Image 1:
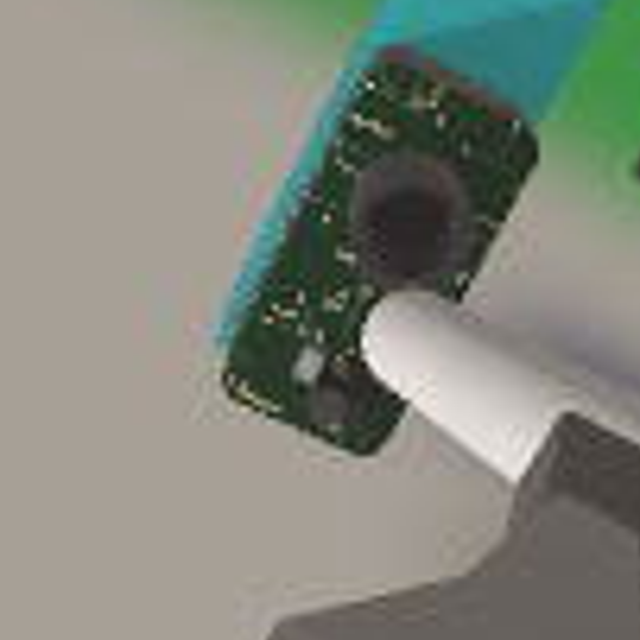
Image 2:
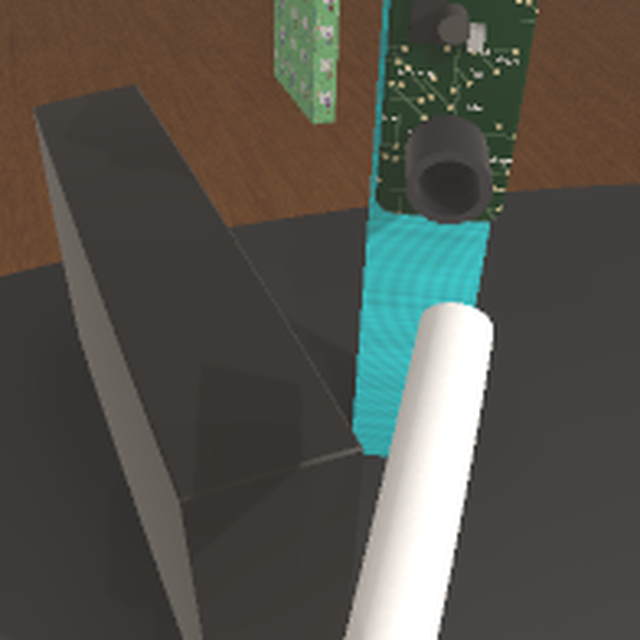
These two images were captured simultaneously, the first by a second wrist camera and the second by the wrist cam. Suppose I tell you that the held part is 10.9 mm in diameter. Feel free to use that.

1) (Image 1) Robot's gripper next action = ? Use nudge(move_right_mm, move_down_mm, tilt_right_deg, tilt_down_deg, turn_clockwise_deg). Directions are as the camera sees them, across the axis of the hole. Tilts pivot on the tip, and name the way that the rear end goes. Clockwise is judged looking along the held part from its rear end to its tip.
nudge(0.6, -1.1, -14, 7, 0)

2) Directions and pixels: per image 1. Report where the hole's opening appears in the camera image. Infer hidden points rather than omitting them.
(409, 233)

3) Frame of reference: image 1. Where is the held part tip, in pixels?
(412, 339)

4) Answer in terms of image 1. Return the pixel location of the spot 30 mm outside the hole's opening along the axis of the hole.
(414, 295)

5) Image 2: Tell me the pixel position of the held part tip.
(456, 327)

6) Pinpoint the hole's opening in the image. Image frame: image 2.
(449, 189)

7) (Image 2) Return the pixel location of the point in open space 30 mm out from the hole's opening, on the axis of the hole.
(453, 280)

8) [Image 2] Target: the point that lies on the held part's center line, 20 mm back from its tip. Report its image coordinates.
(434, 439)

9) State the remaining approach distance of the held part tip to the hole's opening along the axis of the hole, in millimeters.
44 mm

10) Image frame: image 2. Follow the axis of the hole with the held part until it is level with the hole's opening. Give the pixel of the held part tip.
(450, 183)

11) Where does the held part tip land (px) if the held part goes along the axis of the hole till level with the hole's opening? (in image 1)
(405, 241)
